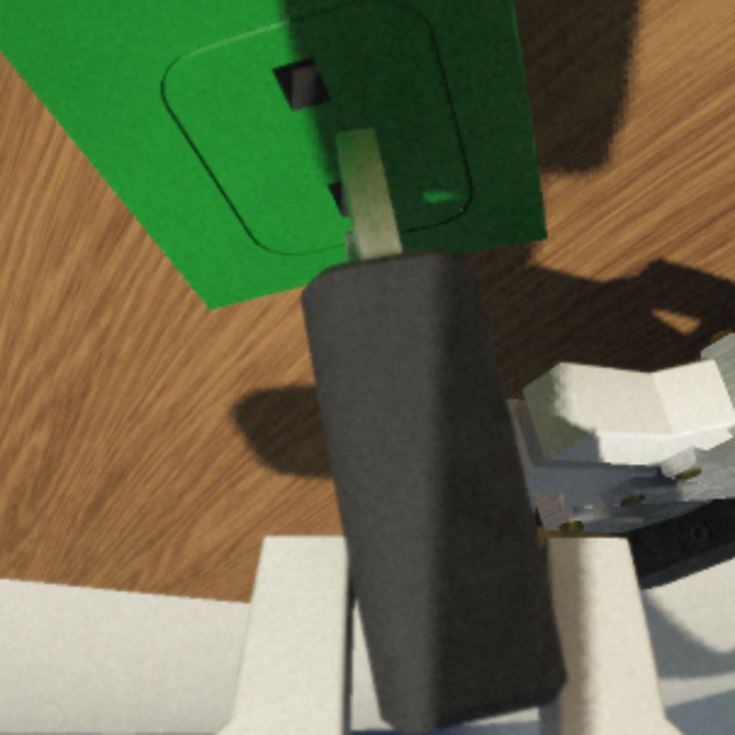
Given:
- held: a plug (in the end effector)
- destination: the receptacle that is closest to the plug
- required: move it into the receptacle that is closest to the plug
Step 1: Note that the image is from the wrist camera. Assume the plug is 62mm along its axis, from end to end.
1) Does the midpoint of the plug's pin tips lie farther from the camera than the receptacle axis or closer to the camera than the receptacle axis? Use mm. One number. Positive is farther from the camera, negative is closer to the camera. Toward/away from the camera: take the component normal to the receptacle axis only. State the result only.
0
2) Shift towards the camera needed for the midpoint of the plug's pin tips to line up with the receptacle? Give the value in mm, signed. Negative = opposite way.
0
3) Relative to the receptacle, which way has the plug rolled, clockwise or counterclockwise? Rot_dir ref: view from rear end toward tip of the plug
clockwise
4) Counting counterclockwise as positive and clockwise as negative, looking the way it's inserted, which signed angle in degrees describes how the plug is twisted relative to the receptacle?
-13.6°
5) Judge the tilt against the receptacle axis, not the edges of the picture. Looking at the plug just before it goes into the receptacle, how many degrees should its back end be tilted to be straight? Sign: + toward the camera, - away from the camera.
+10.9°
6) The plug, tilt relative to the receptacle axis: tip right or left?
left
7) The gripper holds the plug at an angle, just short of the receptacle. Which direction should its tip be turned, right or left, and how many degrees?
Right, 7.8 degrees
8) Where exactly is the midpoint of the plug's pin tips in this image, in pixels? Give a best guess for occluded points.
(357,196)
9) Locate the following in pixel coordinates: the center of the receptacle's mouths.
(329,144)
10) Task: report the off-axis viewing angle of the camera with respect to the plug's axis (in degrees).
56.8°
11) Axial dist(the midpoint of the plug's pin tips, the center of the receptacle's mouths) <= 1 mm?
no
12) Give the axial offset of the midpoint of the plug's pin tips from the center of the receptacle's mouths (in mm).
11 mm
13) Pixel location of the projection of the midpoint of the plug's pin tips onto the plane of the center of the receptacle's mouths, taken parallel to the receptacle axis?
(355,141)
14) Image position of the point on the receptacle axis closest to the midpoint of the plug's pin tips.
(329,199)
